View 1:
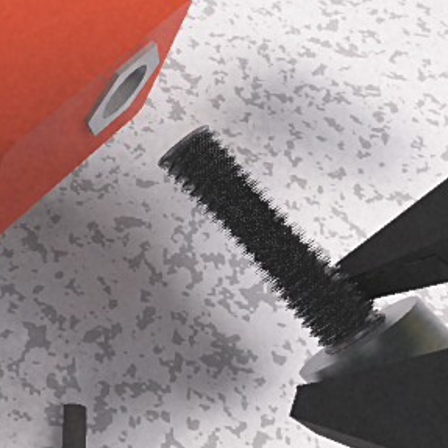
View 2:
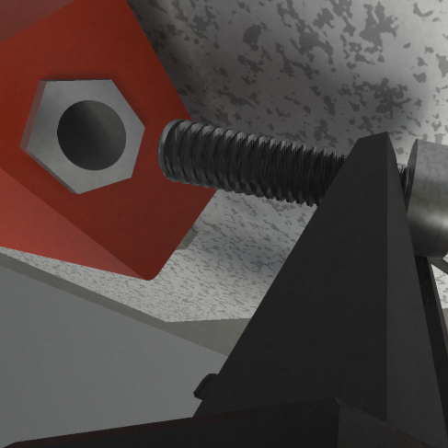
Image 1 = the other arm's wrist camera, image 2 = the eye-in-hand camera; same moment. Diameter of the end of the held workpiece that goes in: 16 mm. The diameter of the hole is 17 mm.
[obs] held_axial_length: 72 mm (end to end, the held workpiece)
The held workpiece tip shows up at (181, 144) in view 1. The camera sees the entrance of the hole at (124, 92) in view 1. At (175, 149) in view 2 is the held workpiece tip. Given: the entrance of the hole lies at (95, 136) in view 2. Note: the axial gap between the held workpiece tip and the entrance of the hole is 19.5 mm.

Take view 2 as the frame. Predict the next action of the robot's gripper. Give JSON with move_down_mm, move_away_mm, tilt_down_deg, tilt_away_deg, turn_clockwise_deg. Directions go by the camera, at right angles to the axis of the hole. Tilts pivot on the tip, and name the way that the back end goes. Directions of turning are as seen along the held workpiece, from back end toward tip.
{"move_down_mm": 0.8, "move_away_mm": -2.0, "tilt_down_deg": 1, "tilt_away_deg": -11, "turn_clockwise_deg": 0}
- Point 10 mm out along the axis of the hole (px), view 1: (156, 115)
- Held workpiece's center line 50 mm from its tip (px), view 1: (330, 306)
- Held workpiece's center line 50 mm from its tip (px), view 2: (375, 189)
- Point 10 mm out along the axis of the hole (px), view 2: (132, 144)
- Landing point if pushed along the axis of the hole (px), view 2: (103, 134)
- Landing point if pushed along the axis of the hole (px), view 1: (120, 98)

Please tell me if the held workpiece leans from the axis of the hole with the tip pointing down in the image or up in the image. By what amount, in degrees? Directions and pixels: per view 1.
Up, 11°
